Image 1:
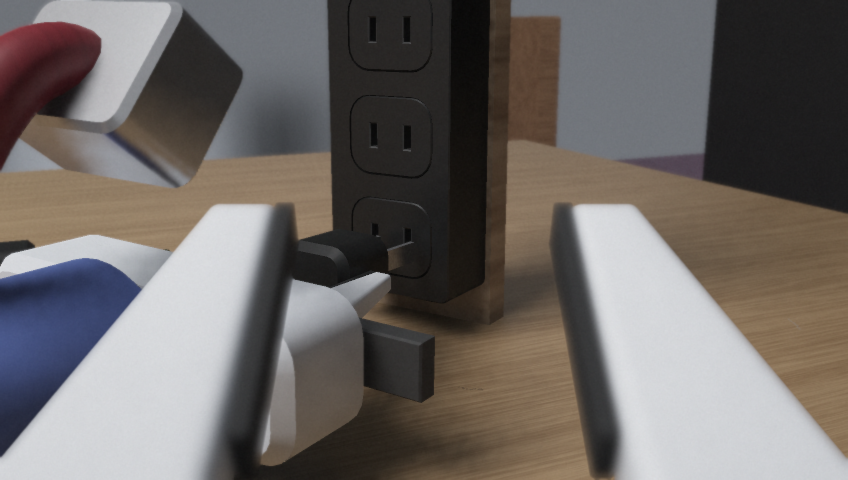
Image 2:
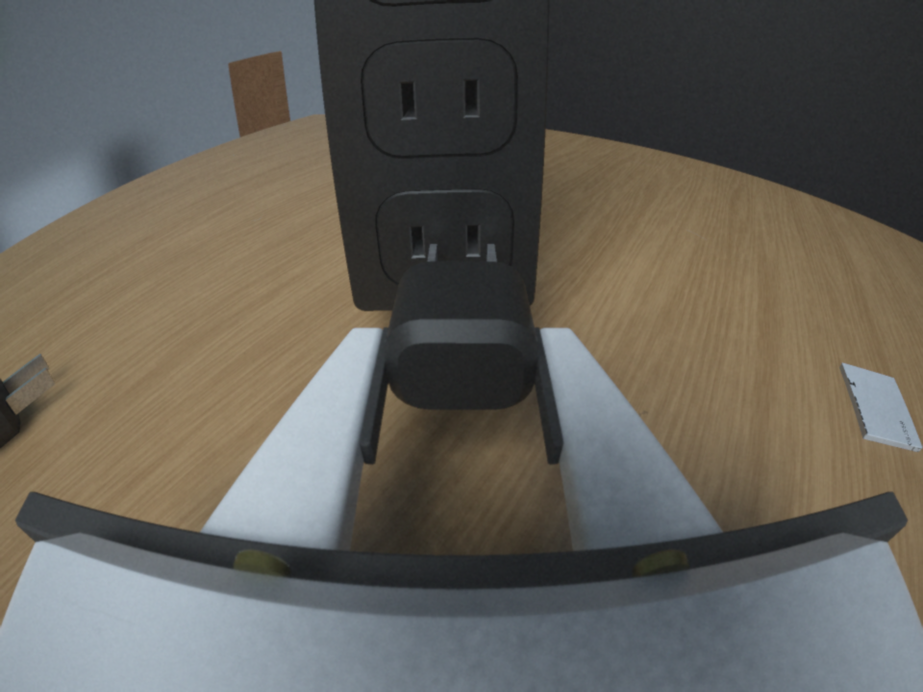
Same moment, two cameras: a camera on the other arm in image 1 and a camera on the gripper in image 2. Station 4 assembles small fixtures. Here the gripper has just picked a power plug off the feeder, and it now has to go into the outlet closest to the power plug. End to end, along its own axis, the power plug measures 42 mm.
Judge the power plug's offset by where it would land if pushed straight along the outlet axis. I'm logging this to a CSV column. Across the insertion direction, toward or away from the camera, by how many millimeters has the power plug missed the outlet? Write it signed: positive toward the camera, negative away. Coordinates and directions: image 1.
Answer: 3
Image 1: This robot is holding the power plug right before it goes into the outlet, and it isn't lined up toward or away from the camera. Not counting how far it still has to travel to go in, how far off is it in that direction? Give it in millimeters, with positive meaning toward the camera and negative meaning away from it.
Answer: +3 mm
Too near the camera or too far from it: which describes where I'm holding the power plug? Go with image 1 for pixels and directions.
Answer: Too near the camera.
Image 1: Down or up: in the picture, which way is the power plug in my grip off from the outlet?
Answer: down
